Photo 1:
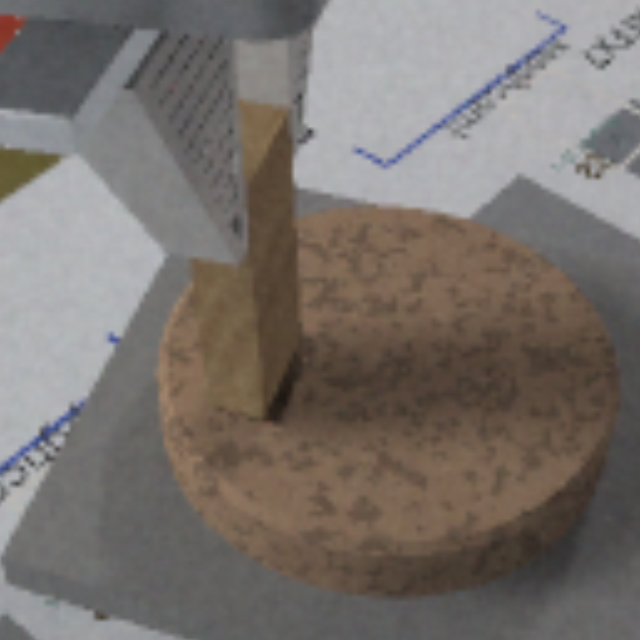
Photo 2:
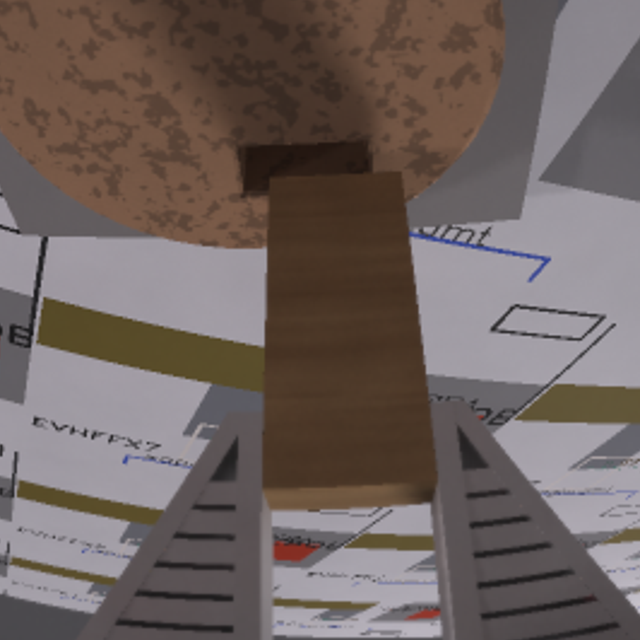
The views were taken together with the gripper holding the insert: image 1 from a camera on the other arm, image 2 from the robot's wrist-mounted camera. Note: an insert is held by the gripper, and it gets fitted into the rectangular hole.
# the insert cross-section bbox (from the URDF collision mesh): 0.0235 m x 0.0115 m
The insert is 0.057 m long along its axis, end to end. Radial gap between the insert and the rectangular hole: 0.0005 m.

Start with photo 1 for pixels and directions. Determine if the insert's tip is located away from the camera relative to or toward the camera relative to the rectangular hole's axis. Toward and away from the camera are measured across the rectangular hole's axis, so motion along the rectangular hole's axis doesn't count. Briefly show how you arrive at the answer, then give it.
Photo 1: tip at (255, 369), rectangular hole at (267, 370)
Photo 2: tip at (336, 195), rectangular hole at (304, 170)
Let g be the gap along the axis, d the offset away from photo 1's camera, and s the offset to the right in photo 1
s ≈ -2.2 mm
In photo 1 it looks 0.3 mm out along the axis: 0.66 g + 0.75 d = 0.3
In photo 2 it looks 5.8 mm across the axis (right is positive): -0.92 d - 0.39 s = 5.8
Solving: g = 6.6 mm, d = -5.4 mm
=> toward

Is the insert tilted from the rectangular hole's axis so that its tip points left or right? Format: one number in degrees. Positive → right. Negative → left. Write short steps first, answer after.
Tip at (255, 369)
30 mm back along its center line: (246, 258)
If it were straight, that would be at (253, 259)
The difference has a component of 7.2 px left
At about 5.49 px/mm, that's 7.2 / 5.49 = 1.3 mm
Its tail end leans asin(1.3 / 30) = 2° that way, so its tip points right
=> 2
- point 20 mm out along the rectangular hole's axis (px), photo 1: (266, 301)
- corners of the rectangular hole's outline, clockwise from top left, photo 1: (257, 322), (314, 336), (276, 422), (217, 406)
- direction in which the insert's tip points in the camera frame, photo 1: [0.09, 0.66, 0.75]
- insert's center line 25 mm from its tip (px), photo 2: (341, 312)
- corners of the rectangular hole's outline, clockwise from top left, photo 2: (236, 149), (368, 143), (369, 189), (243, 194)
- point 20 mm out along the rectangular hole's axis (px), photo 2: (305, 254)
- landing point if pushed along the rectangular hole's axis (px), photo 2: (335, 169)
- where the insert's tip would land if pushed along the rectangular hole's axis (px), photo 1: (256, 390)
